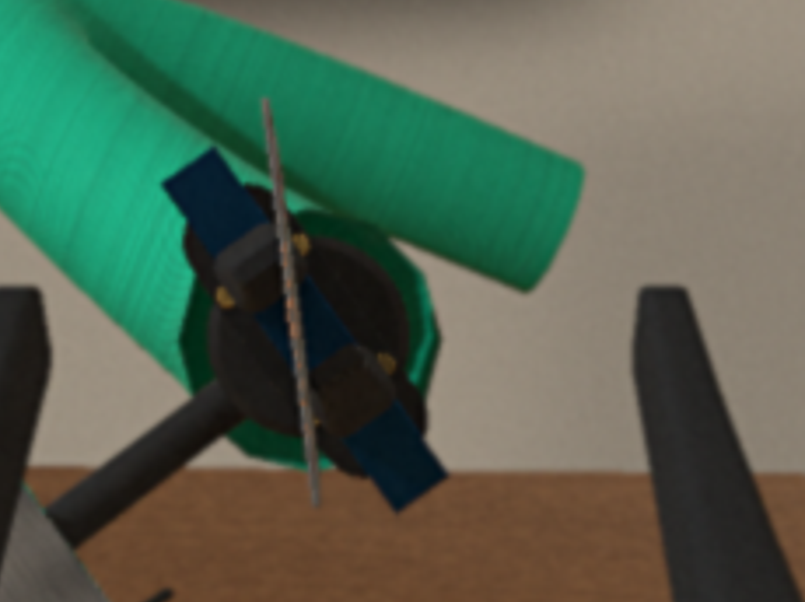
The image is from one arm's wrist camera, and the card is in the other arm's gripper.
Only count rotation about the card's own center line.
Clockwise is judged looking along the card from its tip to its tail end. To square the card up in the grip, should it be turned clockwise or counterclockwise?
Counterclockwise
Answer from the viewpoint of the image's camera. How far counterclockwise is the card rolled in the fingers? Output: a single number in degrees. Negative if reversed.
-28
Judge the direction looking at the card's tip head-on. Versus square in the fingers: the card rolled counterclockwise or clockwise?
Clockwise
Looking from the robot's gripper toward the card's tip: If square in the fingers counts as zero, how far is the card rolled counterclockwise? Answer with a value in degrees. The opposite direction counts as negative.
+28
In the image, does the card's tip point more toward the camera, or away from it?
Toward
